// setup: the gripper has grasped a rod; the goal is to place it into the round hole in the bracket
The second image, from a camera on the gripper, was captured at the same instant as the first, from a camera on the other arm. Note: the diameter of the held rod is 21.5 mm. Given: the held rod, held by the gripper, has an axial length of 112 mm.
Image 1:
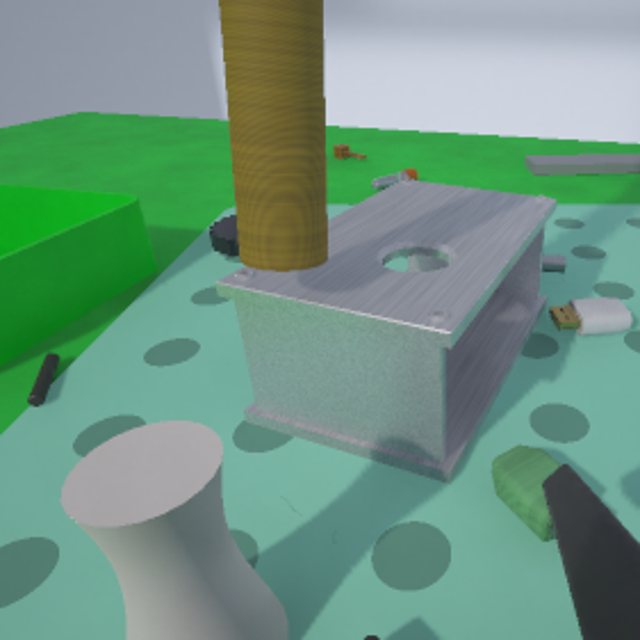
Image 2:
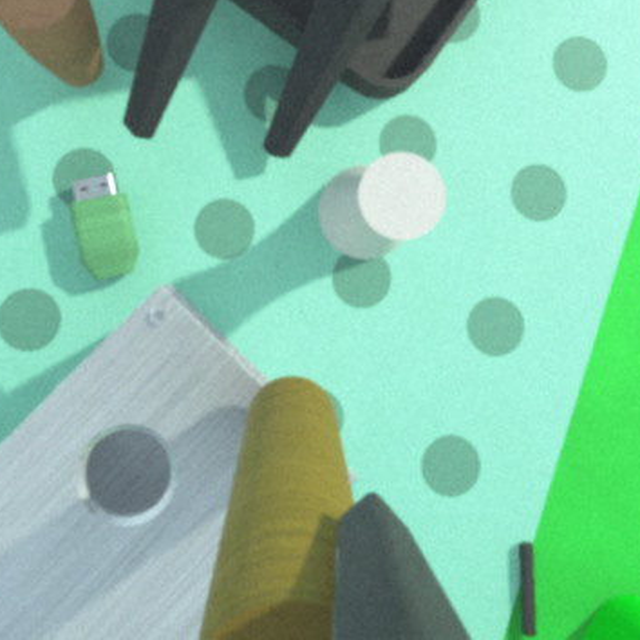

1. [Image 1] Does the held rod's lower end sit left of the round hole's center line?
Yes
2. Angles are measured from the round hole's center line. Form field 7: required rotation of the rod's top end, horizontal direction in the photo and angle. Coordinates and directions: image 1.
Left, 4.6°
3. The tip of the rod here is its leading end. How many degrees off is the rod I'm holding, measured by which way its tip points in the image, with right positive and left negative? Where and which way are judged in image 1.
-4.6°
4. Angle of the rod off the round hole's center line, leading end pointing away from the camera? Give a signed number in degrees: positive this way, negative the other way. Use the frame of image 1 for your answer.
-6.0
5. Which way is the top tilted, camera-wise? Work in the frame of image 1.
Away from the camera.
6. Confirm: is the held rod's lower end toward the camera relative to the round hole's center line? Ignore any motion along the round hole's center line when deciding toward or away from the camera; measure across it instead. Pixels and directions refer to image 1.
Yes
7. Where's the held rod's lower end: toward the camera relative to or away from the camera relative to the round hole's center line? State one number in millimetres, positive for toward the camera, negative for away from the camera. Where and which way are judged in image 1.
22.3
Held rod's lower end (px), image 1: (285, 258)
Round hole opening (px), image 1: (416, 255)
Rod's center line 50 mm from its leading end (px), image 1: (274, 41)
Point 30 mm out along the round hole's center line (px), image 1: (414, 158)
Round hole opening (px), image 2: (126, 474)
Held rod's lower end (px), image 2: (291, 419)
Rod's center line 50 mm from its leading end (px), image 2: (291, 492)
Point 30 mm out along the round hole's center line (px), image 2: (112, 508)
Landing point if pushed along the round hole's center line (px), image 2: (287, 412)
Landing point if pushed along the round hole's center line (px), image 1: (291, 297)
